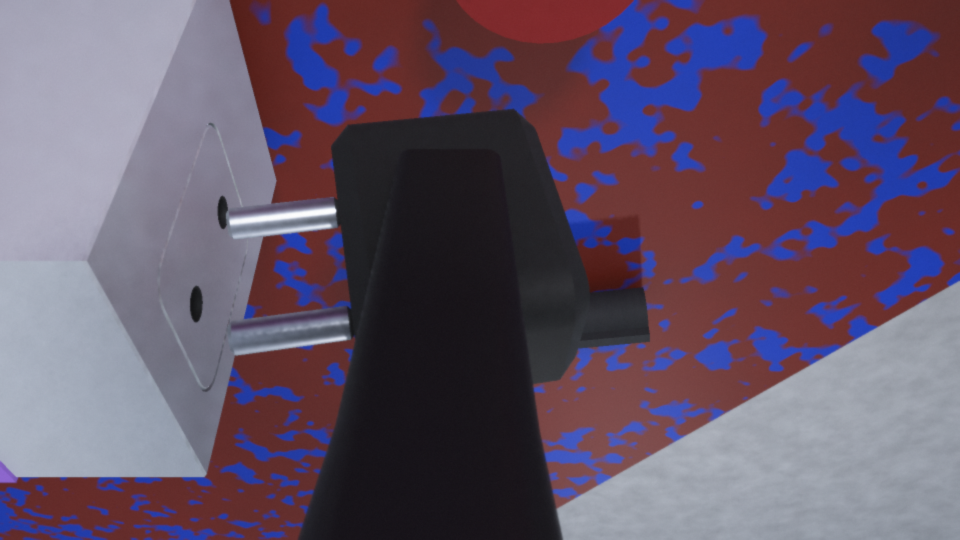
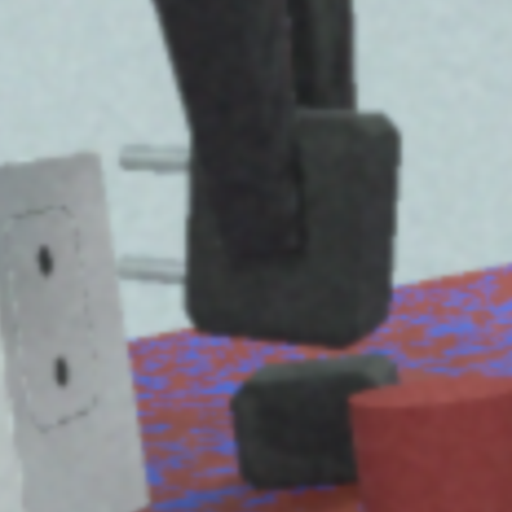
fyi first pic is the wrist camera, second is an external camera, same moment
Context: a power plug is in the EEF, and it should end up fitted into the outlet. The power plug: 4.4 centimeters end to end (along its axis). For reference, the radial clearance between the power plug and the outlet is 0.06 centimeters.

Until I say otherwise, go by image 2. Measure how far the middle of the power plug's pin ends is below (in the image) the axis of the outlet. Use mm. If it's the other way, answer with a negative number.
-16.3
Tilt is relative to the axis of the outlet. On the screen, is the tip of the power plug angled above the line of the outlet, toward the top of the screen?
Yes
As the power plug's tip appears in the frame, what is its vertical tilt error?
Tip tilted up
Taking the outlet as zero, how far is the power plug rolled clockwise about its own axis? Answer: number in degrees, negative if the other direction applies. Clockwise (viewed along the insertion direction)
-2.8
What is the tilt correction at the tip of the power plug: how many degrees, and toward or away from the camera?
1.5° toward the camera
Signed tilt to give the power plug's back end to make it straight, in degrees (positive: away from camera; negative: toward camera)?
+1.5°
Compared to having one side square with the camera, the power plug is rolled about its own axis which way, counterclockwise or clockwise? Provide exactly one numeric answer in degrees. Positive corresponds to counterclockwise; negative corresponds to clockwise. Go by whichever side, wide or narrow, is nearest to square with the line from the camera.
9.9
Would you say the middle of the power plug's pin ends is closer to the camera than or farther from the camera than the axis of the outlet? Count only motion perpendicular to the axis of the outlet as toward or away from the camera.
farther
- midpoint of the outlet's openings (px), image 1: (210, 256)
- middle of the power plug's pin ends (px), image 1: (229, 278)
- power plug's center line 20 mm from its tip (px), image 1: (381, 259)
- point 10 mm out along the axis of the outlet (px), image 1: (274, 256)
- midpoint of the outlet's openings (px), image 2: (53, 316)
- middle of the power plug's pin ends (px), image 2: (121, 212)
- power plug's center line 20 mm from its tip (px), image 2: (234, 220)
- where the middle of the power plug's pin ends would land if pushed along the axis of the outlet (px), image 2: (71, 218)
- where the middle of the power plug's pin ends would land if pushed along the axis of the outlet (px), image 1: (159, 278)
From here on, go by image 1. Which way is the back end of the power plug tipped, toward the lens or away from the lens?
Away from the lens
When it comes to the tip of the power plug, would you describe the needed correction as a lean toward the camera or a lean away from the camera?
Away
